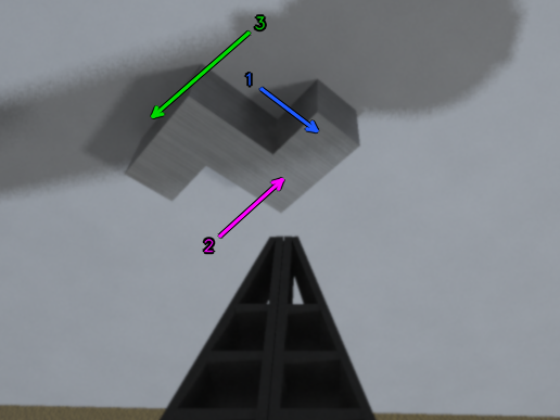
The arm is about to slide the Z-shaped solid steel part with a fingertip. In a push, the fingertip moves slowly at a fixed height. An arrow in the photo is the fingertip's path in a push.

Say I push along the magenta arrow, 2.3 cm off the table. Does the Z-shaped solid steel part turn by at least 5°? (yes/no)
yes
